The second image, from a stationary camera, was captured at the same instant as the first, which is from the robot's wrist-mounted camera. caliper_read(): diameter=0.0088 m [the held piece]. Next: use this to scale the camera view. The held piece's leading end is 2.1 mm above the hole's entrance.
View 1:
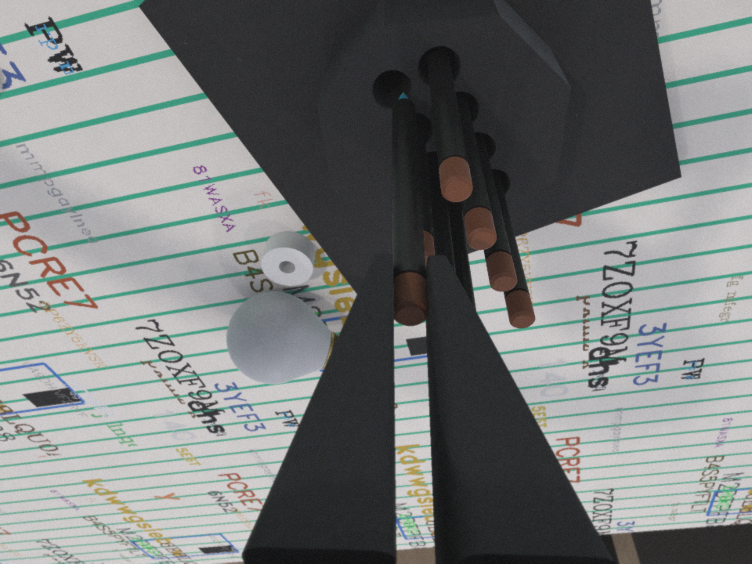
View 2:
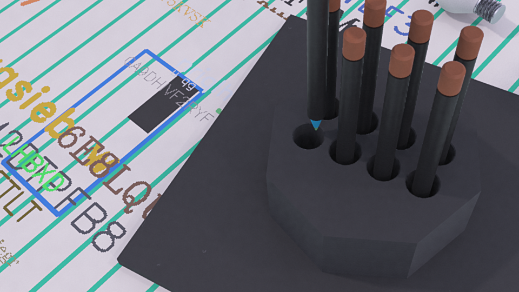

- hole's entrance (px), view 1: [392, 90]
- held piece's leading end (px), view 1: [403, 93]
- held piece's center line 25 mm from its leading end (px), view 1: [404, 124]
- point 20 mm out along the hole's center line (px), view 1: [392, 114]
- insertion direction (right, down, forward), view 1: [0.02, -0.69, 0.72]
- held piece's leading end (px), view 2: [315, 129]
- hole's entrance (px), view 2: [308, 135]
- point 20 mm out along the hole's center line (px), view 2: [308, 111]
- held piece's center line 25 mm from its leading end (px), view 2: [316, 98]
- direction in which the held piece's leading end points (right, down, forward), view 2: [0.06, 0.56, 0.83]
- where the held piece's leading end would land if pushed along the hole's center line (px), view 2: [315, 132]
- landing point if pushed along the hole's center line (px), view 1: [403, 91]

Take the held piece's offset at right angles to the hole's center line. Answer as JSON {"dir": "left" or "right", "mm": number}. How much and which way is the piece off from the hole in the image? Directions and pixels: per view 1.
{"dir": "right", "mm": 4}

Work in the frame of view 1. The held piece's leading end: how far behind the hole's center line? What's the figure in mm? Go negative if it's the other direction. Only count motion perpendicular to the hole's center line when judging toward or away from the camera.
0

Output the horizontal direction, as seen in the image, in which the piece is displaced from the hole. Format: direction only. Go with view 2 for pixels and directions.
right

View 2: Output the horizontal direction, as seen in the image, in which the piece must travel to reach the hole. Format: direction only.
left
